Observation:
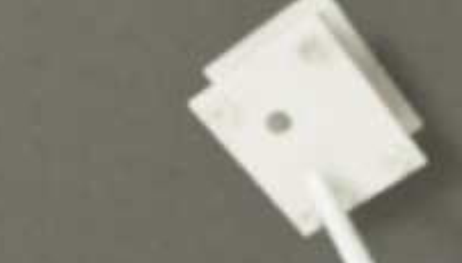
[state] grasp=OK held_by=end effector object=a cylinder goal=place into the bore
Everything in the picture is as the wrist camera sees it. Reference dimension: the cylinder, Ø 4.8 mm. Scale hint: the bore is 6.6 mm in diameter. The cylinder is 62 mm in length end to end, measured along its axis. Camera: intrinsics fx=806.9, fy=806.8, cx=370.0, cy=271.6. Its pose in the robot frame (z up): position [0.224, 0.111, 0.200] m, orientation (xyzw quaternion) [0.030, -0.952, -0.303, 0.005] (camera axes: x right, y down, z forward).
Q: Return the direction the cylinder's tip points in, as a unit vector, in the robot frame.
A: [0.31, 0.01, -0.95]
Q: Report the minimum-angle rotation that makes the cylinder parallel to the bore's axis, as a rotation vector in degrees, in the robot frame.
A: [-1, 18, 0]
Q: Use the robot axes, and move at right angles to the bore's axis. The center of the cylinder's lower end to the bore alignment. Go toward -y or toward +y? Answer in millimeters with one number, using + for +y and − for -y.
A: -12.7
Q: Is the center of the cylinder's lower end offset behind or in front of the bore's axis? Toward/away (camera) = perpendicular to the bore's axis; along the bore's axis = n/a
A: Behind
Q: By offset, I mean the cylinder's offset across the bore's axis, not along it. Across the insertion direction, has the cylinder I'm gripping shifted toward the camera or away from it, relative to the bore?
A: It has shifted away from the camera.
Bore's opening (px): (279,123)
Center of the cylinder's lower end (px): (315,179)
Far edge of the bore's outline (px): (277,136)
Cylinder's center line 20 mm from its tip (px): (337,220)
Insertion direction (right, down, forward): [0.01, -0.58, 0.82]
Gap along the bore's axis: 3.2 mm
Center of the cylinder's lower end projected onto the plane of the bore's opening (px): (315,172)
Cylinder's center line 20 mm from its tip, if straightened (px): (309,222)
